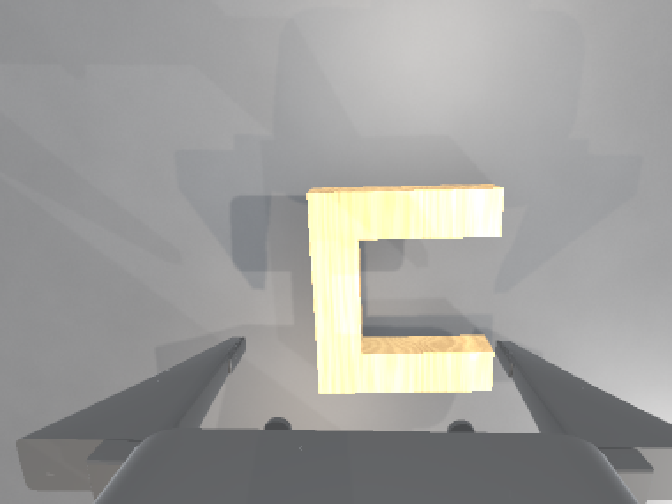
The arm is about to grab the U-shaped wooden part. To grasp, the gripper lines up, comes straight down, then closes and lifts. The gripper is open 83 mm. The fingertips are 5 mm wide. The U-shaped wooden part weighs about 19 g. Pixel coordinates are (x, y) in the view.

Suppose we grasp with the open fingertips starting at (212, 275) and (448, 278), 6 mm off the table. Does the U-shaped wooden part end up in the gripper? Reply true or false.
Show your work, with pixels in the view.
Way in: clear.
The fingers overlap it by 6 mm from their tips.
Width at the pads: 15 mm
Once gripped, the pads press on it head-on.
Weight: about 19 g
Center of mass: (387, 291), 19 mm horizontally from the middle of where it's gripped
The pads can hold that.
Answer: true
